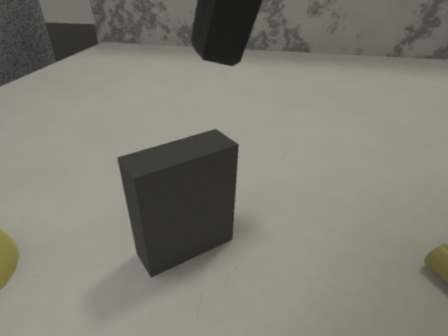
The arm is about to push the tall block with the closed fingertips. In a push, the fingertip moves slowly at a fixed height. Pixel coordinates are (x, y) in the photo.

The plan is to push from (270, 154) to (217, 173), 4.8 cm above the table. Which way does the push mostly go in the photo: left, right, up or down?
left

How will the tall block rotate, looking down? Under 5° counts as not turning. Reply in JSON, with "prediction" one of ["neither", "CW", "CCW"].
{"prediction": "neither"}
